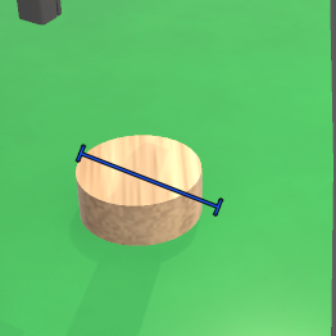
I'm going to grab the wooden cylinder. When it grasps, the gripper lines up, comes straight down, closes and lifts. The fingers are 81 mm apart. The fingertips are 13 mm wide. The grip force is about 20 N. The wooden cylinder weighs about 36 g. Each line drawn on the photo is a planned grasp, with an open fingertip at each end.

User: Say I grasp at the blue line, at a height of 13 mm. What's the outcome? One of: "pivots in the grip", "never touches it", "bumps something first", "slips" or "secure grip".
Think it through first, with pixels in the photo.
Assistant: Open fingertips: (80, 153) and (218, 207)
Way in: clear.
The fingers overlap it by 9 mm from their tips.
Width at the pads: 57 mm
Once gripped, the pads press on it head-on.
Weight: about 36 g
Center of mass: (139, 188), 6 mm horizontally from the middle of where it's gripped
The pads can hold that.
Answer: secure grip
